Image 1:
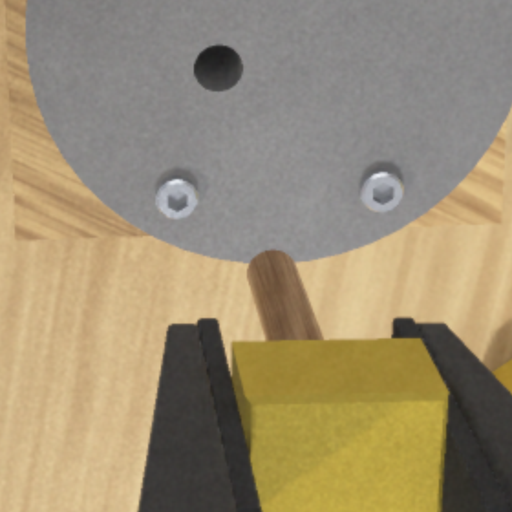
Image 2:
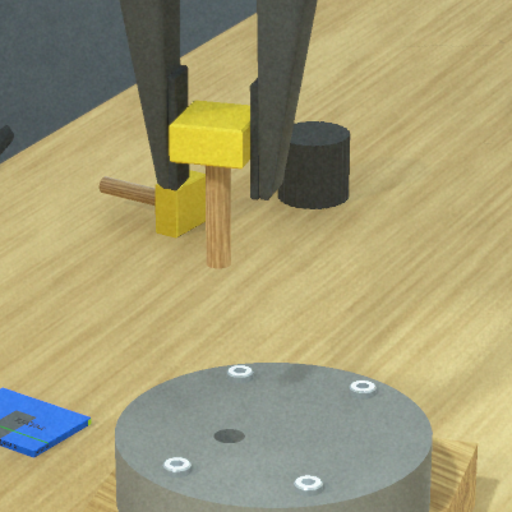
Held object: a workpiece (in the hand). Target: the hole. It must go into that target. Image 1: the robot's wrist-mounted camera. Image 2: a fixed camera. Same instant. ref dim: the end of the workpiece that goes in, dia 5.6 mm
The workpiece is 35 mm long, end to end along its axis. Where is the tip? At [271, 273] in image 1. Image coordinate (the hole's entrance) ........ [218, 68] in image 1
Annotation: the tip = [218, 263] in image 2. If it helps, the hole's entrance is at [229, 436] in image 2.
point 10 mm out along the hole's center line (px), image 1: [227, 92]
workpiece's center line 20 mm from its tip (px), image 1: [307, 379]
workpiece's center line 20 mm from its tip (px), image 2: [218, 180]
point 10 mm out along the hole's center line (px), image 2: [229, 398]
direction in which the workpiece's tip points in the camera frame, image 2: [0.04, 0.90, 0.44]
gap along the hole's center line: 47.0 mm
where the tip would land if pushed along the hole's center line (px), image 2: [220, 449]
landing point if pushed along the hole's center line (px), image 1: [218, 114]

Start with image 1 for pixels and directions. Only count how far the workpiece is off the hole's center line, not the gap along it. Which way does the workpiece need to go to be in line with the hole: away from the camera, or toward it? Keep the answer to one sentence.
It needs to go toward the camera.

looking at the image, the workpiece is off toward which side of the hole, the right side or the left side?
the left side

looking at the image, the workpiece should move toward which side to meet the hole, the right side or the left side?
the right side
